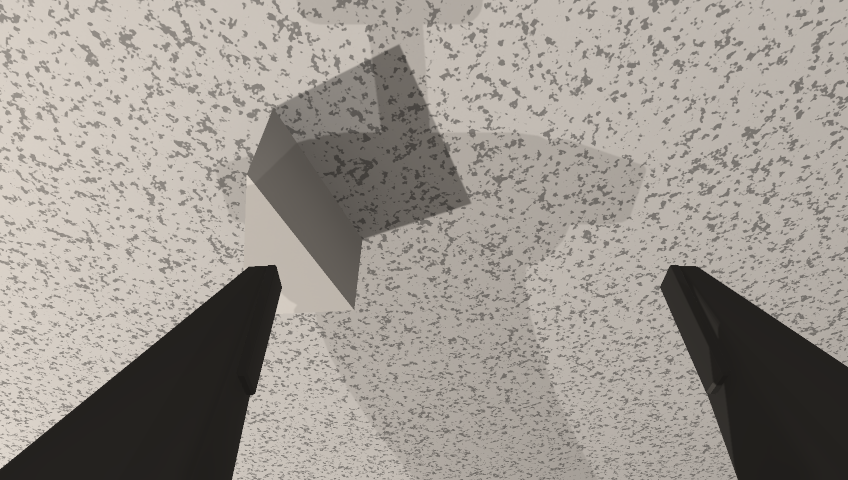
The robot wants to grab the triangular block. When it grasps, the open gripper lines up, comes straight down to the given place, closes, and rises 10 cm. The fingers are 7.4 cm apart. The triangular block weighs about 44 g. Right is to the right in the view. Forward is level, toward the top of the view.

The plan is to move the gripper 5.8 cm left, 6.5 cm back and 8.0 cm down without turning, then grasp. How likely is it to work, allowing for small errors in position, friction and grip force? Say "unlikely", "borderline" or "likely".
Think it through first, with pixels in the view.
Open fingertips: (200, 237) and (393, 237)
Their height above the table: 1.1 cm
Way in: clear.
The fingers overlap it by 2.7 cm from their tips.
Width at the pads: 3.4 cm
Once gripped, the pads press on it about 20° from head-on.
Weight: about 44 g
Center of mass: (293, 236), 0.8 cm horizontally from the middle of where it's gripped
The pads can hold that.
Answer: likely
